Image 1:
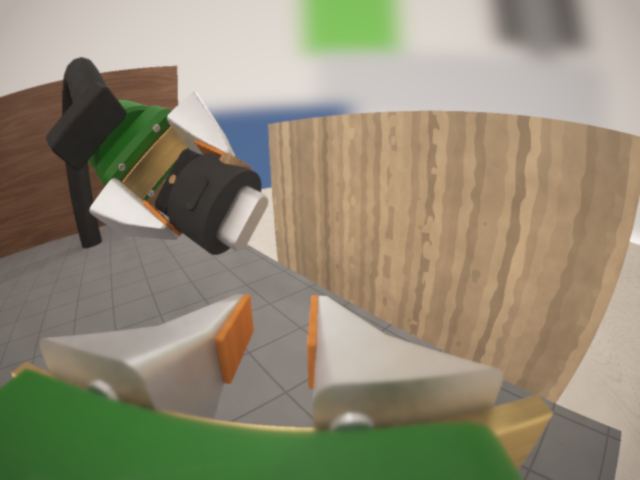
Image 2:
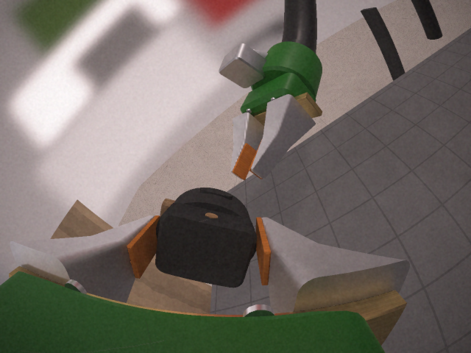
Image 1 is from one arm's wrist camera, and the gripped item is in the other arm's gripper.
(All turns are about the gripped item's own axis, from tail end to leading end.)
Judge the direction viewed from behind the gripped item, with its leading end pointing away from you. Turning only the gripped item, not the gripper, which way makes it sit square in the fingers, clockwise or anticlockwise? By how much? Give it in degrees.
Anticlockwise, 14 degrees
